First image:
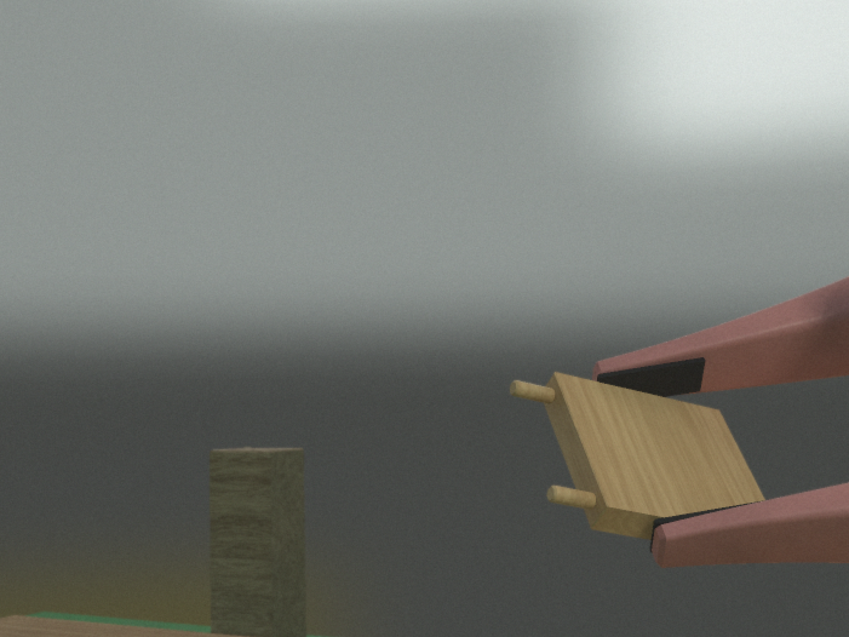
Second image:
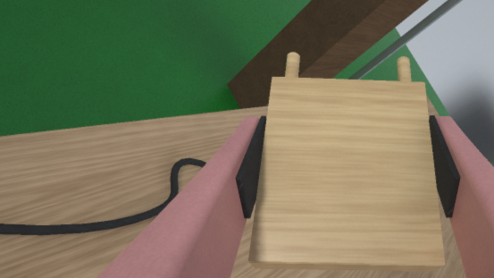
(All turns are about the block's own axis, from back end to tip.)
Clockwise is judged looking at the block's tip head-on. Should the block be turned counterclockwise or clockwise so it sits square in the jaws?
clockwise
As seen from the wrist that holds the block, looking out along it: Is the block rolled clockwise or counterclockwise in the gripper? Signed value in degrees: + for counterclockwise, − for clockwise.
-3
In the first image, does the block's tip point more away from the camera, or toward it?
toward
